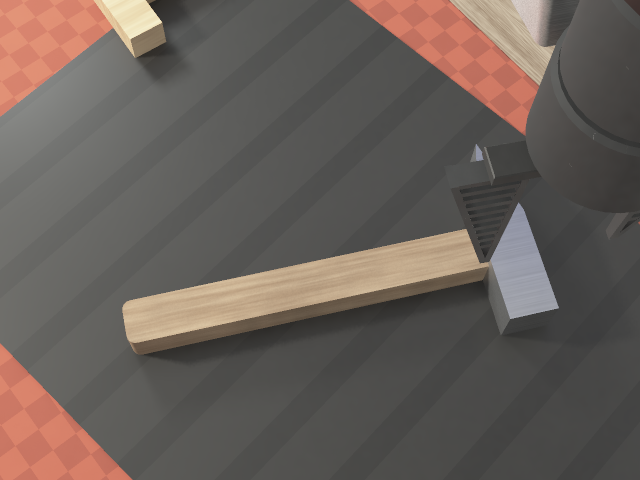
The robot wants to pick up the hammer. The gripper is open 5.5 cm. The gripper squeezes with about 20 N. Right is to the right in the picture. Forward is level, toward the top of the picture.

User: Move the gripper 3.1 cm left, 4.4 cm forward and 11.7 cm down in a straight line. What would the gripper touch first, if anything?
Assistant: The hammer
